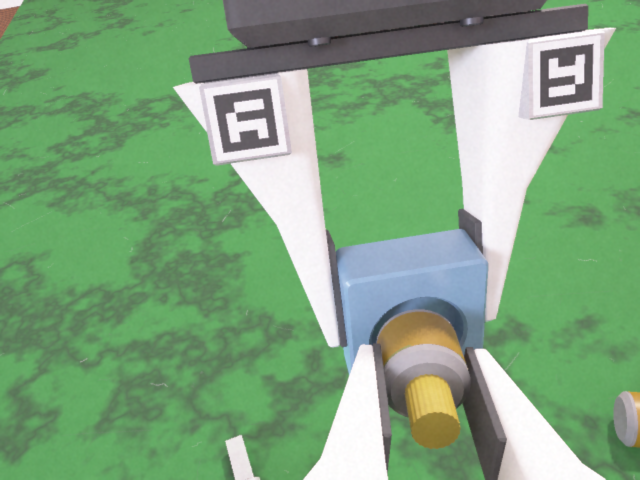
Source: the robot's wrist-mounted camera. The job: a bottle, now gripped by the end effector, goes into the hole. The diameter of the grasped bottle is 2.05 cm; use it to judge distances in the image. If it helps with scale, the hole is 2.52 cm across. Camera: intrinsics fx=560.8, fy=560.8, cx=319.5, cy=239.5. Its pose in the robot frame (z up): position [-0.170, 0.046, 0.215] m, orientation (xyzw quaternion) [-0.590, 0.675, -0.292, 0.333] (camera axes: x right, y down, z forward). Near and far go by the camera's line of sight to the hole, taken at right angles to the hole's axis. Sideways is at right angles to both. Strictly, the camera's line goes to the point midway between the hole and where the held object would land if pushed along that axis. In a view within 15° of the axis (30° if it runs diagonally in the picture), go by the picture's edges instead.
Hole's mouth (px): (418, 337)
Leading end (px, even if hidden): (415, 338)
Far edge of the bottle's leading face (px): (425, 362)
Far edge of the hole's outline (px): (431, 368)
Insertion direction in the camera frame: [-0.13, -0.50, 0.85]
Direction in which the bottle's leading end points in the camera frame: [0.02, -0.43, 0.90]
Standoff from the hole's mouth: 1.6 mm
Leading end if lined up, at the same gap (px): (420, 341)
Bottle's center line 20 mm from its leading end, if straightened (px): (439, 395)
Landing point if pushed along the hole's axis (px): (413, 334)
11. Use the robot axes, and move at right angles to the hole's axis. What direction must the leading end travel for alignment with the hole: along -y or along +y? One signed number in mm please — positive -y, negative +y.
1.3
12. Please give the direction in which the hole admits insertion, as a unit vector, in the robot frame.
[0.99, 0.06, -0.11]
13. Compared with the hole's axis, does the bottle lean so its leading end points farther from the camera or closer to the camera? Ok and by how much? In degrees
8° farther
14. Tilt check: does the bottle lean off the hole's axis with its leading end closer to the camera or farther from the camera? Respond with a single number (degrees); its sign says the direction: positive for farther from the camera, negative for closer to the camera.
8
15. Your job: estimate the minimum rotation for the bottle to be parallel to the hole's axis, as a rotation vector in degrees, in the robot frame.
[1, -6, 8]
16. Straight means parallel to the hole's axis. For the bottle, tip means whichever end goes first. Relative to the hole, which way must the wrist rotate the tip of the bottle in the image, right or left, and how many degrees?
Left, 6 degrees
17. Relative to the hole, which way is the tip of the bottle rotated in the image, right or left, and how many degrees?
Right, 6 degrees
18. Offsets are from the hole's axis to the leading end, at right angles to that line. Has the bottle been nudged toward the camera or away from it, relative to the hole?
Toward it
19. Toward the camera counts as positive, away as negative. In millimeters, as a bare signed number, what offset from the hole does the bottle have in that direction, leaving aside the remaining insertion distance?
1.8
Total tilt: 10°
